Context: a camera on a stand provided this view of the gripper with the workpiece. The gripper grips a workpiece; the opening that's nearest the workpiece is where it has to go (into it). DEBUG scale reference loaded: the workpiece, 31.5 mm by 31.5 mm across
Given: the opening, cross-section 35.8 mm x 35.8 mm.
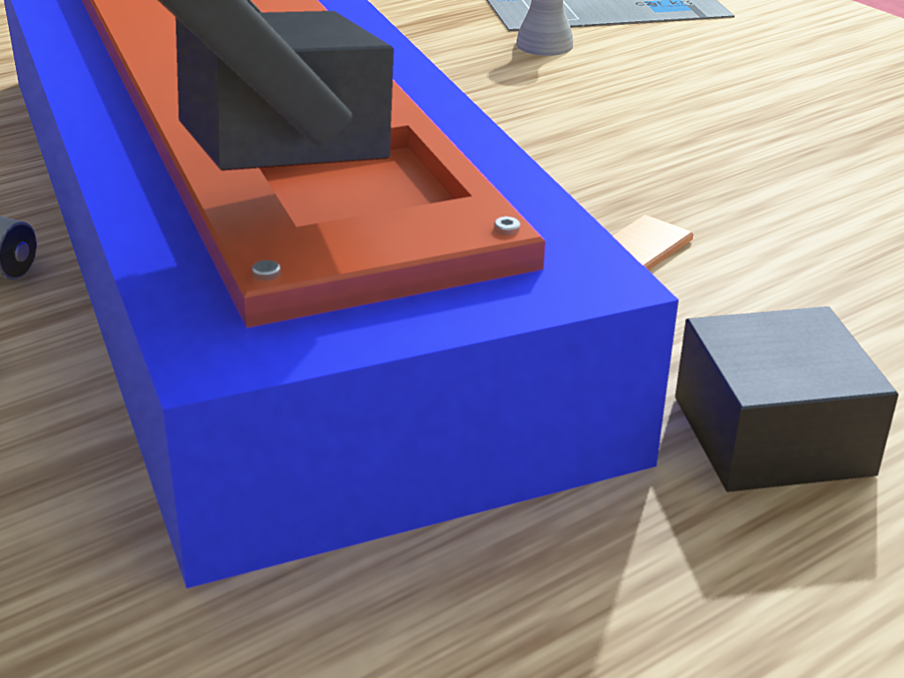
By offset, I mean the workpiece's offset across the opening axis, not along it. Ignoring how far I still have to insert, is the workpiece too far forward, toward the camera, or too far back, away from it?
It's too far forward.
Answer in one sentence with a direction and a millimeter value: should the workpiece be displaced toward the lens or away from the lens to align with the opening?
It should be displaced 12.3 mm away from the lens.
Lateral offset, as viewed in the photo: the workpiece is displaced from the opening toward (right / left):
Left
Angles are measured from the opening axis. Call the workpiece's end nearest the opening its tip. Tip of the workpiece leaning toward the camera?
Yes
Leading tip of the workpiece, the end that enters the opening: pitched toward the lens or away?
Toward the lens
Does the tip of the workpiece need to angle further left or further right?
Further right
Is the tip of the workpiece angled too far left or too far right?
Too far left
